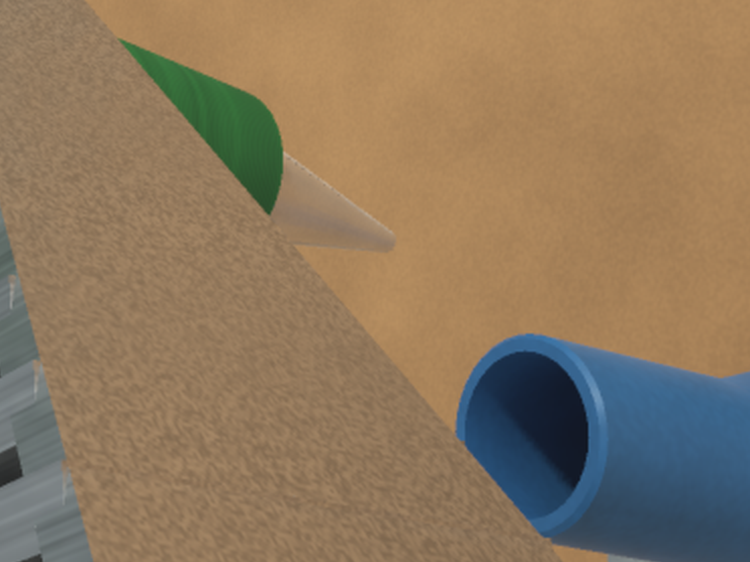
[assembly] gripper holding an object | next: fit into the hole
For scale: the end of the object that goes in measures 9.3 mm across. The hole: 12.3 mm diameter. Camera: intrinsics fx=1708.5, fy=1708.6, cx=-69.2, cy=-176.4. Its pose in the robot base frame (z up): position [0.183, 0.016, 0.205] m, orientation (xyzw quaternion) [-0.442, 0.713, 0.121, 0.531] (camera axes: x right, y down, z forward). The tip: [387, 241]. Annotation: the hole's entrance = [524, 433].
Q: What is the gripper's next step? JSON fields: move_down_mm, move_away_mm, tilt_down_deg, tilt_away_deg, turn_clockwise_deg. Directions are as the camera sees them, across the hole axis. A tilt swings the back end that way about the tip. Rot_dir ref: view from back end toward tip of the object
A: {"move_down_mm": 12.1, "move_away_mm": -13.1, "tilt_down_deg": 4, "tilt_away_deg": 7, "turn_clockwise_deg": 0}
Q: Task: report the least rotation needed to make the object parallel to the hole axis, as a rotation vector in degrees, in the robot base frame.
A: [-8, 1, 0]
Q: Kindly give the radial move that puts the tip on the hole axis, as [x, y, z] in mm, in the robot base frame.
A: [-17.2, -4.7, 0.0]
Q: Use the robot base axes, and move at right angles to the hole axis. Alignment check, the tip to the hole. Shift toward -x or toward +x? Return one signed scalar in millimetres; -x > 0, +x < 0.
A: +17.2
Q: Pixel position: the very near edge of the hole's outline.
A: [587, 452]
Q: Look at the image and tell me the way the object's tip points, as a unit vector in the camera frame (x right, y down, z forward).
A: [0.78, 0.37, 0.50]
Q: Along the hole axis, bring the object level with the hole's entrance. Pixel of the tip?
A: [428, 252]
